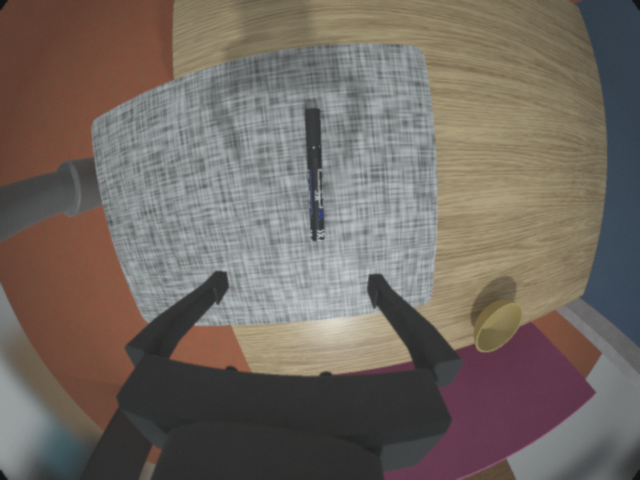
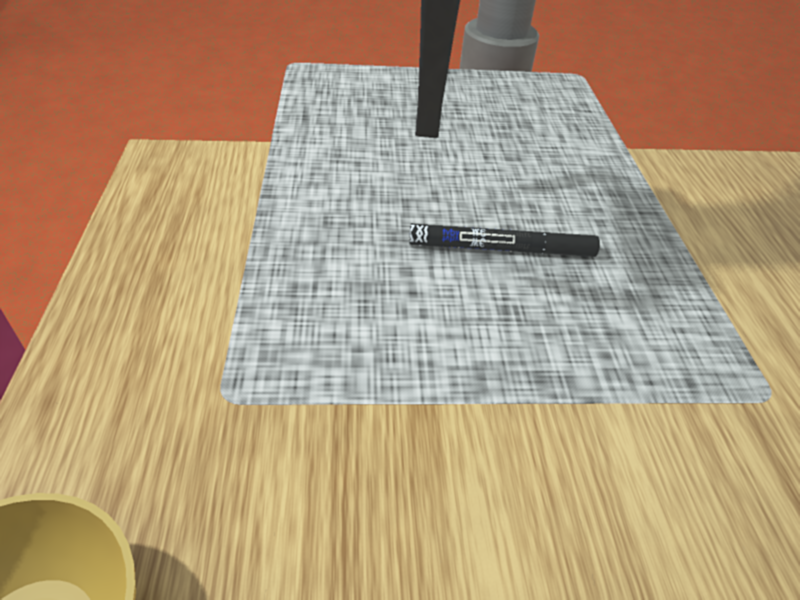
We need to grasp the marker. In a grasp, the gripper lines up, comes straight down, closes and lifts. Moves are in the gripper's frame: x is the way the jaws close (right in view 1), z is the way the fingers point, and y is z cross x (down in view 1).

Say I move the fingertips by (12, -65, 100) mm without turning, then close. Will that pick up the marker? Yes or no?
No
